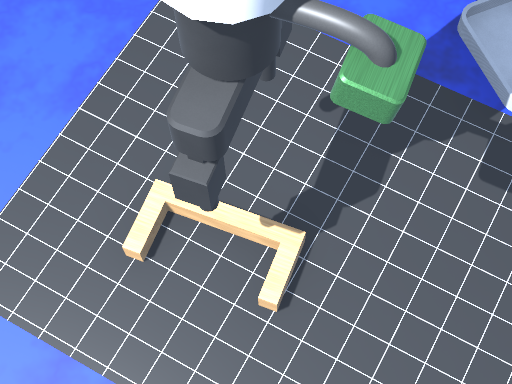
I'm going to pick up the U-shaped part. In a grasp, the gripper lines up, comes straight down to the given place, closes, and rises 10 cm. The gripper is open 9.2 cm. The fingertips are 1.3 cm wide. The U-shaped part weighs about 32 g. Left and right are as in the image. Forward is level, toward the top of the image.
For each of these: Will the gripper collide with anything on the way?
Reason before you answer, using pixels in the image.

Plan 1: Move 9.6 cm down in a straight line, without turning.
Path of the gripper's tip: [238, 136] to [243, 196]
Height above the table: 9.1 cm to -0.5 cm
After 9.1 cm, a finger hits the table at [214, 247].
Answer: Yes
